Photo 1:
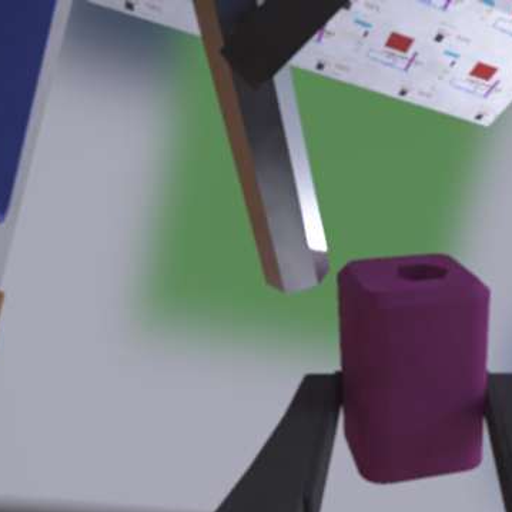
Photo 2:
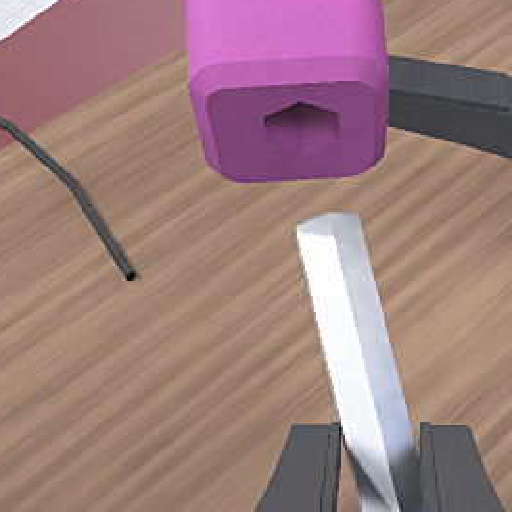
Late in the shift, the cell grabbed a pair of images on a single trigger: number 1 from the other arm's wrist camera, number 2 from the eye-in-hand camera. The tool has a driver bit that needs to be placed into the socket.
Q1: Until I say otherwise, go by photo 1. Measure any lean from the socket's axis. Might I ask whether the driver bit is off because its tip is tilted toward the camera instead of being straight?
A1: No
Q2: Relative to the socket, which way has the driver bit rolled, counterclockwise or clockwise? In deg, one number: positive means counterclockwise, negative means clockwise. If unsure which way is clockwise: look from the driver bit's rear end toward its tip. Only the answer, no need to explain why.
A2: -1.8
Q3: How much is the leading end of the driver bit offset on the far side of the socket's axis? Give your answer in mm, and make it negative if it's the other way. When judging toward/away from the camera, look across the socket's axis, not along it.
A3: -6.2
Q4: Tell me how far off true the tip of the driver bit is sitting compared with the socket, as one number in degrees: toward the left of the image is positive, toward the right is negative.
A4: -7.2°
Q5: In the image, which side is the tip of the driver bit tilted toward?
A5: Right
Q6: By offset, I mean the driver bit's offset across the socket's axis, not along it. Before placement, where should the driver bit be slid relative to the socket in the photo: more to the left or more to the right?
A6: It should be slid more to the right.
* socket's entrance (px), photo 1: (419, 272)
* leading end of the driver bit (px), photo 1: (299, 280)
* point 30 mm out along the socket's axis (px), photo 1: (421, 70)
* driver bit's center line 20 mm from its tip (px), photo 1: (268, 149)
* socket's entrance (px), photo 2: (302, 129)
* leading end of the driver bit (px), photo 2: (325, 223)
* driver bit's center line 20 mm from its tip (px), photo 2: (360, 366)
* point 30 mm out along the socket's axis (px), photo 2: (319, 377)
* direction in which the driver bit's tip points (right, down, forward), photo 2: [-0.23, -0.96, 0.15]
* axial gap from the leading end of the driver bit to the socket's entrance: 1.1 mm
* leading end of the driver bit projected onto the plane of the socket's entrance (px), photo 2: (325, 216)
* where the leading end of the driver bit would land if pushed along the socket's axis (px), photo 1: (299, 286)
